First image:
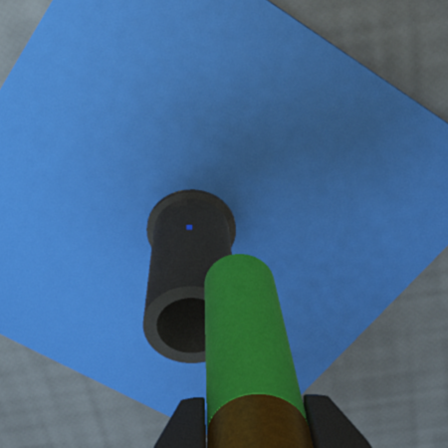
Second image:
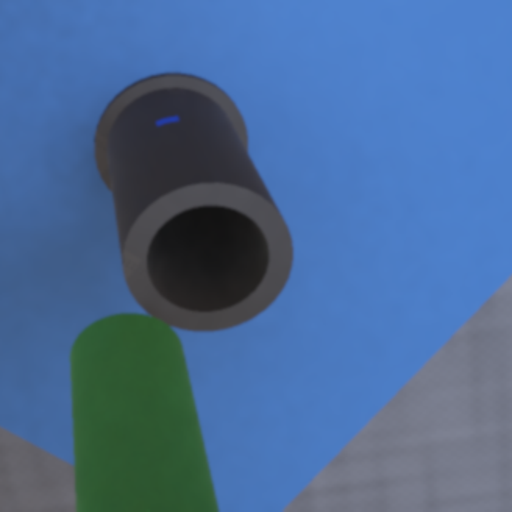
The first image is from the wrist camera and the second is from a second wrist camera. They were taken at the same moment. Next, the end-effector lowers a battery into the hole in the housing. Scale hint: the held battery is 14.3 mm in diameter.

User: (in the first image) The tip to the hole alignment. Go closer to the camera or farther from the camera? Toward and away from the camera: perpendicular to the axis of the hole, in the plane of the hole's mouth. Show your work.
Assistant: The first image: tip at (239,283), hole at (191,326)
The second image: tip at (126,355), hole at (207,259)
Let g be the gap along the axis, d the offset away from the first image's camera, and s the offset to the right in the first image
s ≈ 10.6 mm
In the first image it looks -7.6 mm out along the axis: 0.72 g + 0.69 d - 0.04 s = -7.6
In the second image it looks 8.2 mm out along the axis: 0.56 g - 0.8 d - 0.22 s = 8.2
Solving: g = 1.6 mm, d = -12.1 mm
Final answer: Farther
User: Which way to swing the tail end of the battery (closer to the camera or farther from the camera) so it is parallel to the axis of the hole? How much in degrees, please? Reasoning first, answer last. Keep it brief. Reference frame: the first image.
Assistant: Tip at (239,283)
30 mm back along its center line: (255,419)
If it were straight, that would be at (259,435)
The difference has a component of 14.7 px closer to the camera
At about 5.03 px/mm, that's 14.7 / 5.03 = 2.9 mm
Its tail end leans asin(2.9 / 30) = 6° that way, so its tip points farther from the camera
Final answer: Farther, 6°
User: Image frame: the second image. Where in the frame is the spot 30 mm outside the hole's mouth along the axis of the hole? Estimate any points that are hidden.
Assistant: (272,456)
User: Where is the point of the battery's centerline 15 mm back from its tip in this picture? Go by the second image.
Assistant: (140,460)
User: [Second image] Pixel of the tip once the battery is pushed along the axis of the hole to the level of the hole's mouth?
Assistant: (125,346)
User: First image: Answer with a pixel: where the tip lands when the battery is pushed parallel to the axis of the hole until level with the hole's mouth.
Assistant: (238,277)
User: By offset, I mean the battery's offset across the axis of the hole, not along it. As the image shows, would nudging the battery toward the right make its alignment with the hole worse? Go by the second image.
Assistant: No
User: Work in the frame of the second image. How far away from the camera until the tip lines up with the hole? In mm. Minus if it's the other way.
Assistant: -10.2
